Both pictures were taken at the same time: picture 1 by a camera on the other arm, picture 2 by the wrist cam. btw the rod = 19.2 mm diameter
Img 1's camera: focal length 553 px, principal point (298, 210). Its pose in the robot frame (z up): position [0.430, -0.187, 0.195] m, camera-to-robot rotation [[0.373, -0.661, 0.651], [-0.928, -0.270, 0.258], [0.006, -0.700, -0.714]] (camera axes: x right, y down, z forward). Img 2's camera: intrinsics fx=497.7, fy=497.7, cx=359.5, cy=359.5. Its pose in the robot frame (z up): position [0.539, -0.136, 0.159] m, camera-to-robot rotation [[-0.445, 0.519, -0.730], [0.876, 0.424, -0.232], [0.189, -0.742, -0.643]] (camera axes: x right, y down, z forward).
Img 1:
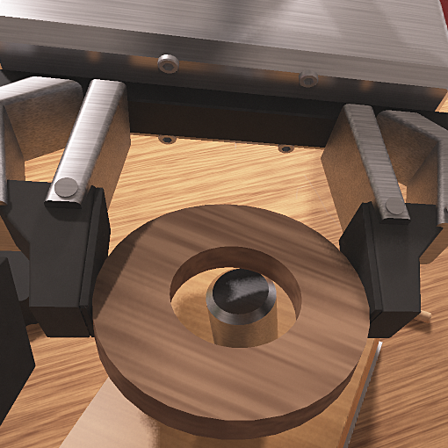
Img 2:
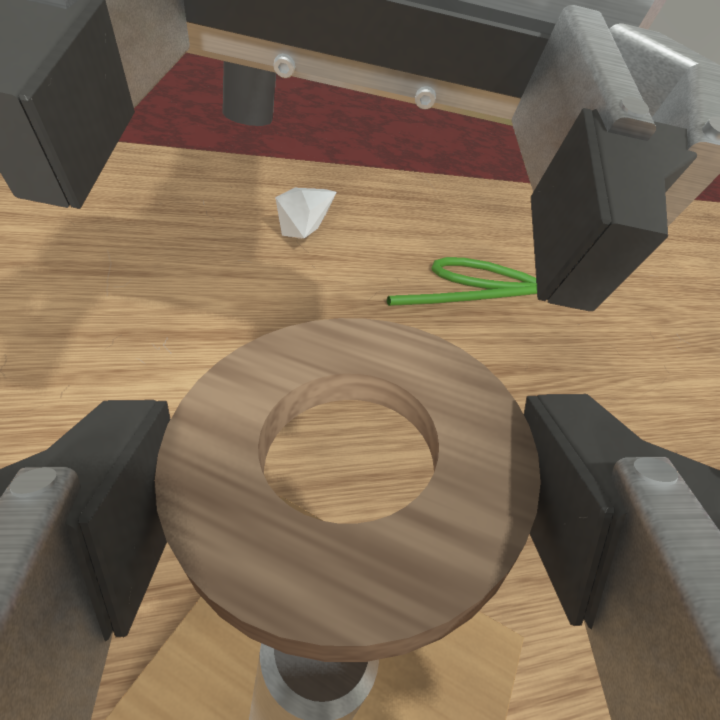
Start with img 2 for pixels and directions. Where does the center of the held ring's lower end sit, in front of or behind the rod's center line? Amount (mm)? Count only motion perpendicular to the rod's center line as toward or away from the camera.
behind, 20.1 mm

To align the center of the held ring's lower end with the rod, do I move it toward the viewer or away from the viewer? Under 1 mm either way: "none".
toward

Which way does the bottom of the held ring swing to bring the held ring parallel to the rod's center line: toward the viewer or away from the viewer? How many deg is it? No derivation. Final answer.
toward, 7 degrees

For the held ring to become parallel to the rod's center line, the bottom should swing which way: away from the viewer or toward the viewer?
toward
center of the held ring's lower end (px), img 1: (233, 313)
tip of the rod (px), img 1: (240, 290)
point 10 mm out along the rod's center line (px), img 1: (238, 267)
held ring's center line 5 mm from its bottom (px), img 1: (236, 299)
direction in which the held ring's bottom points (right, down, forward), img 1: [-0.18, 0.75, 0.64]
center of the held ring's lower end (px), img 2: (349, 464)
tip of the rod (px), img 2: (322, 645)
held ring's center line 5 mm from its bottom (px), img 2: (348, 446)
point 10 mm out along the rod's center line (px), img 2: (332, 619)
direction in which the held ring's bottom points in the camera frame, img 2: [-0.01, 0.70, 0.71]
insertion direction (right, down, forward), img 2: [-0.19, 0.74, 0.64]
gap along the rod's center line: 19.5 mm
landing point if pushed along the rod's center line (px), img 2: (331, 527)
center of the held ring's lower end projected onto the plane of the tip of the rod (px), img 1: (239, 359)

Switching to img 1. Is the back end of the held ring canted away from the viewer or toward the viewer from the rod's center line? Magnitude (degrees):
away, 3 degrees

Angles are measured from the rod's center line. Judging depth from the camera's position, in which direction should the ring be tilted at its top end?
Toward the camera's position
